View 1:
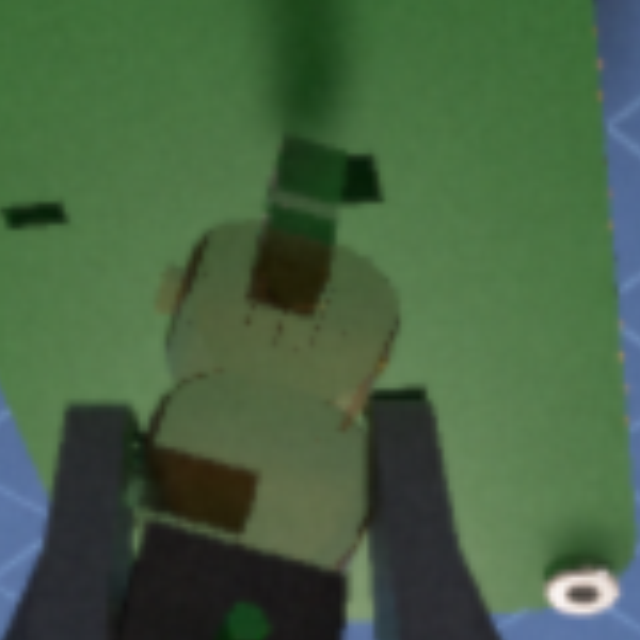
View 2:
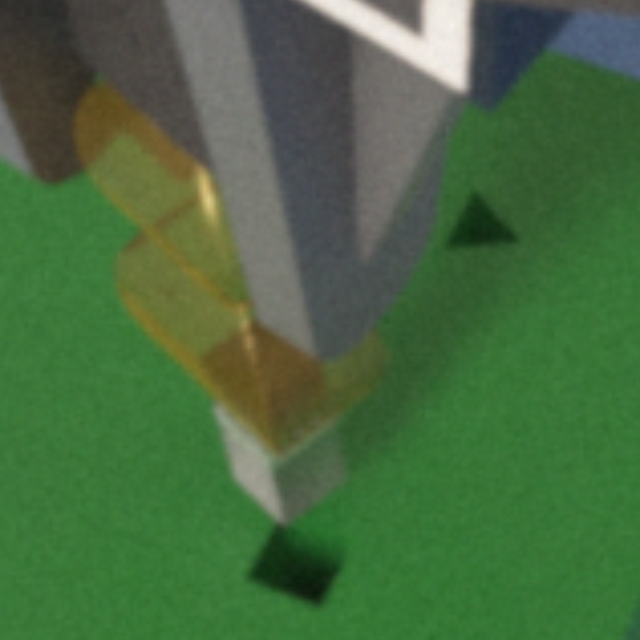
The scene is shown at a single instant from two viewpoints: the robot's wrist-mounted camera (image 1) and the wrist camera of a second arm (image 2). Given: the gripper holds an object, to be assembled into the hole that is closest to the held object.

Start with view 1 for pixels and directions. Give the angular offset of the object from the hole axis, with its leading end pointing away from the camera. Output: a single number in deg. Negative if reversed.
1
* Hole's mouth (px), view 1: [345, 181]
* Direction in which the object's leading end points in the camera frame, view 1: [0.15, -0.57, 0.81]

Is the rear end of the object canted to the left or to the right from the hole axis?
Left

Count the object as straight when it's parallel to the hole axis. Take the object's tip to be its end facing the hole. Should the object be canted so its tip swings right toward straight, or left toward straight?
Left

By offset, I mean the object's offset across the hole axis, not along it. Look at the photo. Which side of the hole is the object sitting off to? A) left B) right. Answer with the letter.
A

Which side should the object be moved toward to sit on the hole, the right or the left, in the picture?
right
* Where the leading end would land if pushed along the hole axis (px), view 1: [308, 147]
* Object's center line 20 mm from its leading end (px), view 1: [272, 373]
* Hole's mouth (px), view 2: [301, 559]
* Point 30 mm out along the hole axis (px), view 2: [254, 272]
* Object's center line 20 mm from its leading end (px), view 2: [237, 273]
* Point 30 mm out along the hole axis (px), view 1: [345, 524]

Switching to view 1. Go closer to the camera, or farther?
Farther.
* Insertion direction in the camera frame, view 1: [0.07, -0.58, 0.81]
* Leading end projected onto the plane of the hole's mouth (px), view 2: [294, 496]
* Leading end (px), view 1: [308, 164]
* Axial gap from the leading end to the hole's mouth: 1.9 mm

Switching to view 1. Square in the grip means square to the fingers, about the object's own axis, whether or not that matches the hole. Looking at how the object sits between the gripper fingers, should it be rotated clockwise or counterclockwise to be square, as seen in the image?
Counterclockwise

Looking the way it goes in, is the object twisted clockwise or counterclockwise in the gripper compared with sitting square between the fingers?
It's twisted clockwise in the gripper.
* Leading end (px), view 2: [292, 480]

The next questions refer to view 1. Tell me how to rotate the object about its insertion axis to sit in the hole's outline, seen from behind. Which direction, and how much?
Counterclockwise, 25 degrees

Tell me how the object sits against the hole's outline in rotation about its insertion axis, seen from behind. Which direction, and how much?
Clockwise, 25 degrees

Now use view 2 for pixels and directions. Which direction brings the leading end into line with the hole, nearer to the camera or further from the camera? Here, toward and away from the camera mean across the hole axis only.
Nearer

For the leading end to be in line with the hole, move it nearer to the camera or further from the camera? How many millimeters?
4.3 mm nearer
